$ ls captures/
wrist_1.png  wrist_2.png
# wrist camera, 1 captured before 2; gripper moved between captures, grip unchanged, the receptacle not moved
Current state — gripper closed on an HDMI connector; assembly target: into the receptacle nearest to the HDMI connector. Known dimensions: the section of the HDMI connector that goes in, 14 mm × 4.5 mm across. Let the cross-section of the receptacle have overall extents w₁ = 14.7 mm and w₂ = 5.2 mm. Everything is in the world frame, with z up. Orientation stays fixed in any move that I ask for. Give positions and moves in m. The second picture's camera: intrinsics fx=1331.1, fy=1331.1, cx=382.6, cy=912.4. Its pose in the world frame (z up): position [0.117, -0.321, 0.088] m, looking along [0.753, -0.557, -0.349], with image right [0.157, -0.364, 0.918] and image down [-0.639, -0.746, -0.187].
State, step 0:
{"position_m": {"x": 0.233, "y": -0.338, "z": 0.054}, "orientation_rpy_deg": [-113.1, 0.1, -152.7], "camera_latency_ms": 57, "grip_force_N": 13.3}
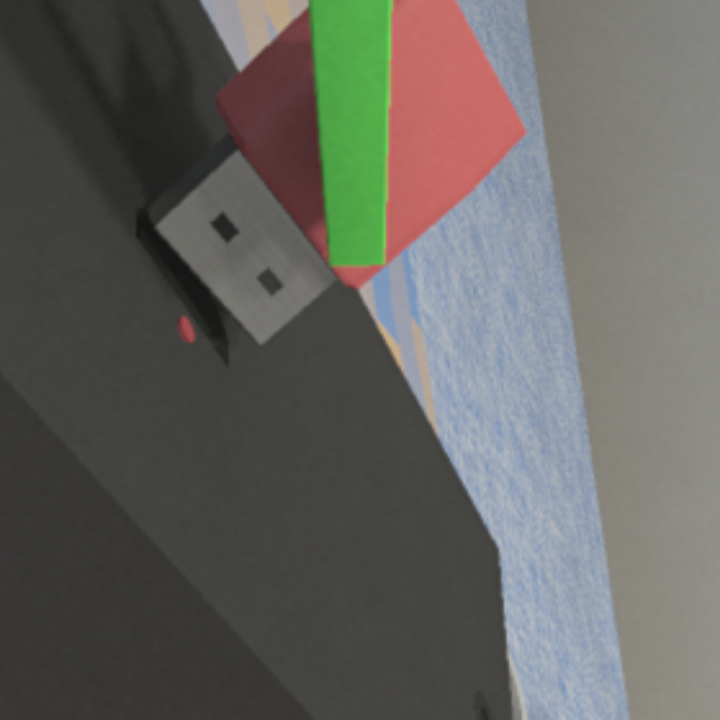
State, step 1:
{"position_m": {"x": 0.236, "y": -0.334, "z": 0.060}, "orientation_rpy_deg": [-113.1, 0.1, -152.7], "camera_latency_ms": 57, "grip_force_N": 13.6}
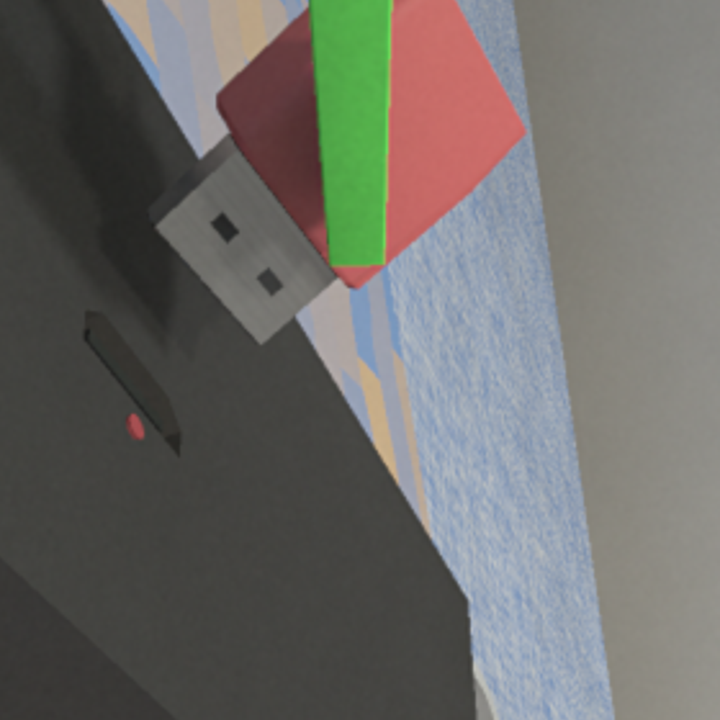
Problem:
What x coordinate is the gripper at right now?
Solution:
0.236

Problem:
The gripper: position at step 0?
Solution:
{"x": 0.233, "y": -0.338, "z": 0.054}

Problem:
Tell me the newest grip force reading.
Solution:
13.6 N

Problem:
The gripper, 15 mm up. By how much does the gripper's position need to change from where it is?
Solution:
{"x": 0.000, "y": 0.000, "z": 0.015}
